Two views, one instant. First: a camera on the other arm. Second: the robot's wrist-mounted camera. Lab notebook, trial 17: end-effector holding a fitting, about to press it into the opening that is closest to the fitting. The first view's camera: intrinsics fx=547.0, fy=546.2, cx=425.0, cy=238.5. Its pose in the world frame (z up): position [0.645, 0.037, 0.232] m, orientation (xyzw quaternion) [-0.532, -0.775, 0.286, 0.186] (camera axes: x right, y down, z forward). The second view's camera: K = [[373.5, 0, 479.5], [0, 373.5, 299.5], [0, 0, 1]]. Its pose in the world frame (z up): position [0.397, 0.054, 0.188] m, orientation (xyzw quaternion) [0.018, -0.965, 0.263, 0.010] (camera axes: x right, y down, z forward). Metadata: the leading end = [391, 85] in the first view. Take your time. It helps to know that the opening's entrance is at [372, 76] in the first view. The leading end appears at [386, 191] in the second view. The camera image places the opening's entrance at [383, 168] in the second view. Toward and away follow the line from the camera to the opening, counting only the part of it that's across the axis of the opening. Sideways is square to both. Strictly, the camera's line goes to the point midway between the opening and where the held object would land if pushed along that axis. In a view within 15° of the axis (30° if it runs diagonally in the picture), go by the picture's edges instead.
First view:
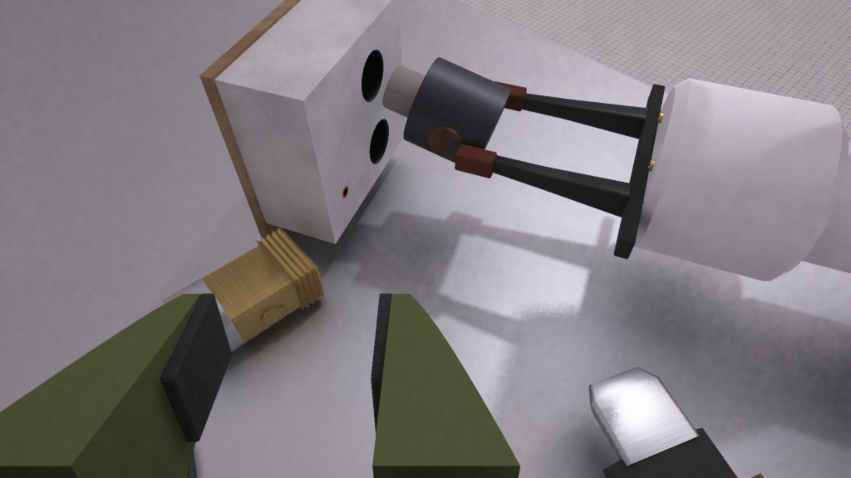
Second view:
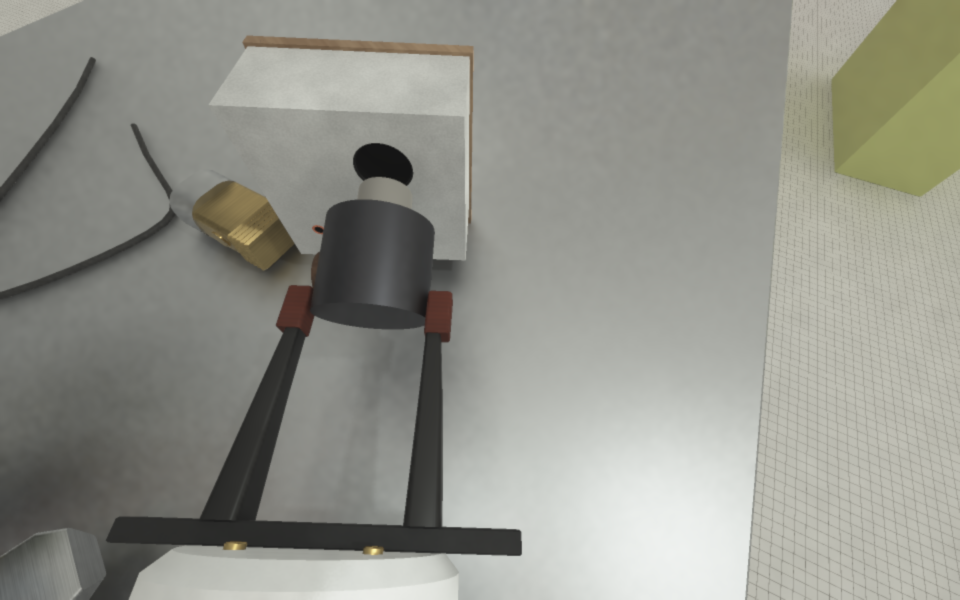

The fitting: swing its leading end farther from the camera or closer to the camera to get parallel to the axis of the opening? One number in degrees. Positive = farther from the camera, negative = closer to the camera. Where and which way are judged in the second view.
14
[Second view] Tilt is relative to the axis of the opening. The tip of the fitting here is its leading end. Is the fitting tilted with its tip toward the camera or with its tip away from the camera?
It's tilted 14° with its tip toward the camera.
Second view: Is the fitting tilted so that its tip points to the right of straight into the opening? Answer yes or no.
no
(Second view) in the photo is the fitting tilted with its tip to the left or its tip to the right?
left
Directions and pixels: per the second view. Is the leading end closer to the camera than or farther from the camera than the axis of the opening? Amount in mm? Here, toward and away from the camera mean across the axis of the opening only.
3.6 mm farther
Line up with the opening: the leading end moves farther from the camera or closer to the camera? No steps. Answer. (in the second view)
Closer
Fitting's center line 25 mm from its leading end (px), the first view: [437, 106]
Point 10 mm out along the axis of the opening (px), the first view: [391, 80]
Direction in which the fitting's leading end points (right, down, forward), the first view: [-0.90, -0.42, 0.05]
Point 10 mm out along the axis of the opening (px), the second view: [379, 185]
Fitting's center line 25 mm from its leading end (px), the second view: [379, 246]
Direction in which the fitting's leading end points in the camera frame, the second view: [0.04, -0.96, 0.28]
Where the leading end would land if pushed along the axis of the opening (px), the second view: [389, 177]
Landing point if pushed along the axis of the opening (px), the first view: [375, 82]
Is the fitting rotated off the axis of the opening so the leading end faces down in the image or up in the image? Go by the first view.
Up
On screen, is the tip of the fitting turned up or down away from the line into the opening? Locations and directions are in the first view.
up
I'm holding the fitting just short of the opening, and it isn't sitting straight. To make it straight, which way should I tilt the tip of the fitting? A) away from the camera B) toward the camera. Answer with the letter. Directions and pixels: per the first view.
A
